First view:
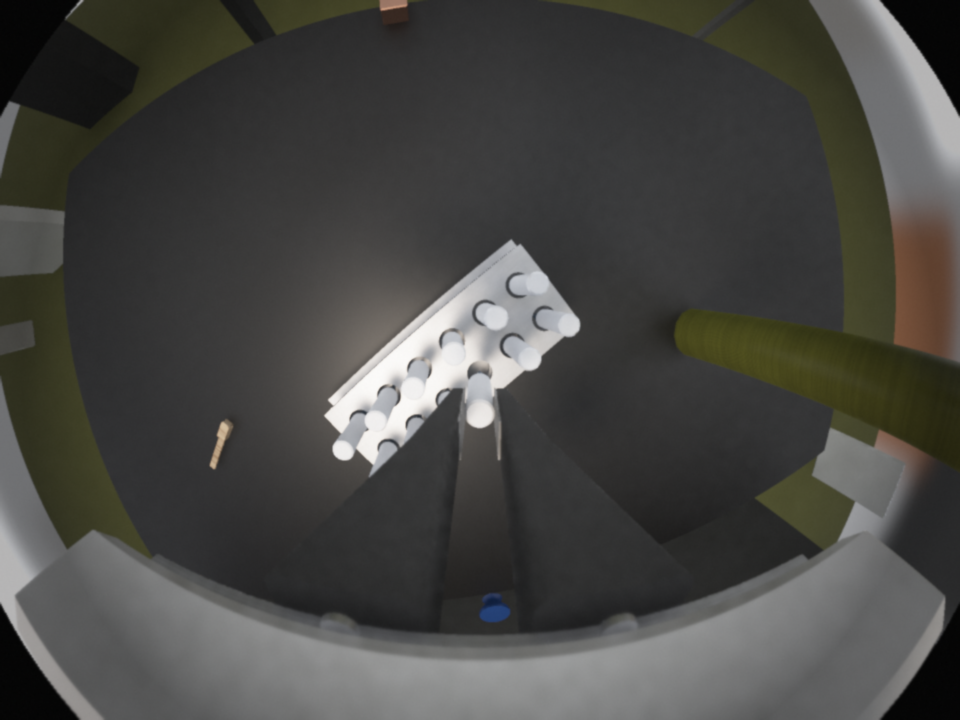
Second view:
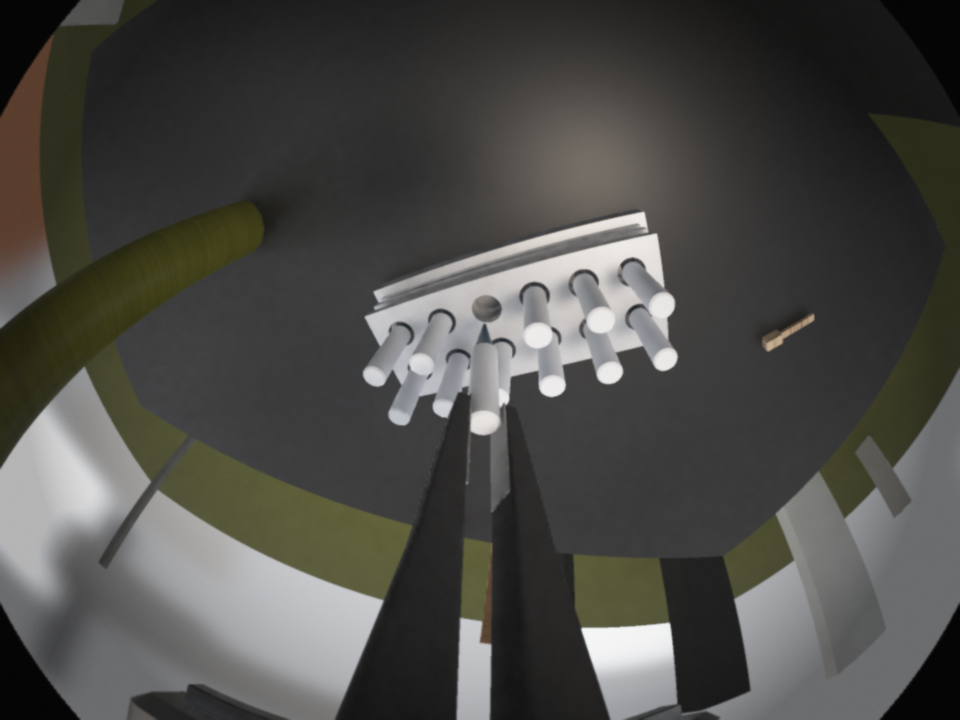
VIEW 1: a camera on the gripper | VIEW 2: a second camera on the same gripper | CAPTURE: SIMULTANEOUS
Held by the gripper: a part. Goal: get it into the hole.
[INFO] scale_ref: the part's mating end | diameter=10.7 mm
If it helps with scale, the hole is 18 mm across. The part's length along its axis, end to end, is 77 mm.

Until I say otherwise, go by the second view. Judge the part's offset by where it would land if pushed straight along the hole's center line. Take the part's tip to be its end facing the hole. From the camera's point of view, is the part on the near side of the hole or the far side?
The far side.
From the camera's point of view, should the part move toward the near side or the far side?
Toward the near side.
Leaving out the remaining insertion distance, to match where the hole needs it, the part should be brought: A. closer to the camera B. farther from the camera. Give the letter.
A
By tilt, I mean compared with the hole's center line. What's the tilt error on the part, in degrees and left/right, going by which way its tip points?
6° left
